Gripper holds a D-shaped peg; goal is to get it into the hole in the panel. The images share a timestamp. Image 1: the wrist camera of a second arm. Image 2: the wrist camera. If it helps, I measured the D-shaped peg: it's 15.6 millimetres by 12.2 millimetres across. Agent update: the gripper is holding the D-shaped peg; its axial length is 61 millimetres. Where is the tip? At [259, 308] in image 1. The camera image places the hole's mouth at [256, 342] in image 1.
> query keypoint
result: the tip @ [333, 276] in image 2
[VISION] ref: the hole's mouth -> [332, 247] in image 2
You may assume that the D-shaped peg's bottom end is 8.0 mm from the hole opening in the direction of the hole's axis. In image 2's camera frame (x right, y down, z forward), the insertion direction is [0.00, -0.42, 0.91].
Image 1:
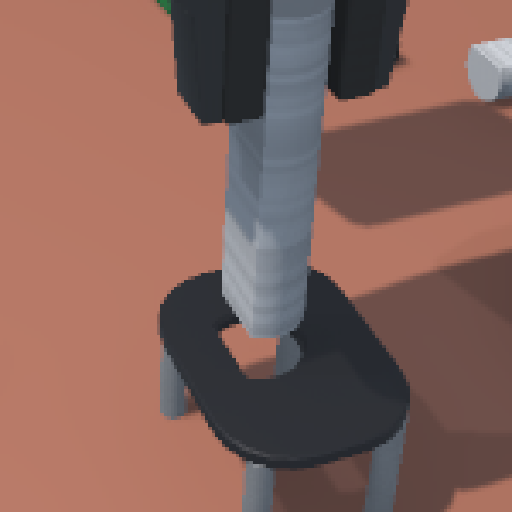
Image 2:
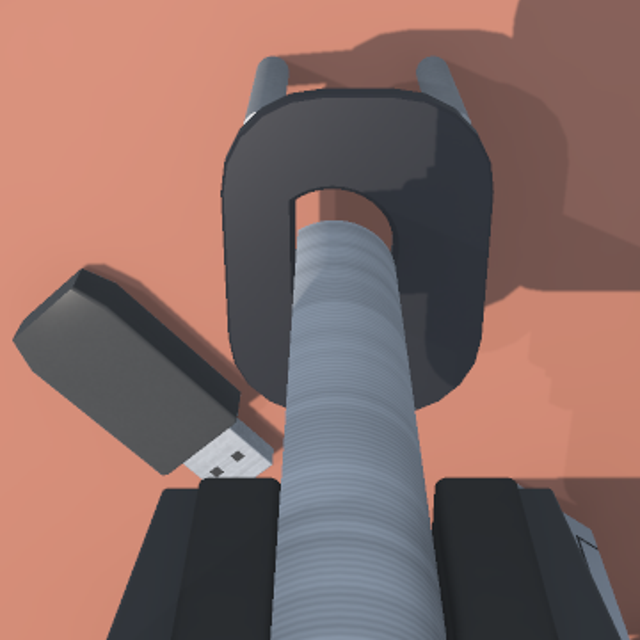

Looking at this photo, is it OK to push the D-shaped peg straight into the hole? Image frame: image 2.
Yes. It's lined up and straight, so slide it straight in.
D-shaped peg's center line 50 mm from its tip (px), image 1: [276, 60]
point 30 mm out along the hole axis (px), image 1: [265, 207]
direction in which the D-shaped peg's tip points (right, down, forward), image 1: [-0.03, 0.79, 0.61]
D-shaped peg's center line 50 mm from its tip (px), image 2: [337, 590]
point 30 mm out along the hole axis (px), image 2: [333, 379]
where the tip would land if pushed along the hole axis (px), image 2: [333, 247]
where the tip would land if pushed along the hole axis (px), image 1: [256, 342]

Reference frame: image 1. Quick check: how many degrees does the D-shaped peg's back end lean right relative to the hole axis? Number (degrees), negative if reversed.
0
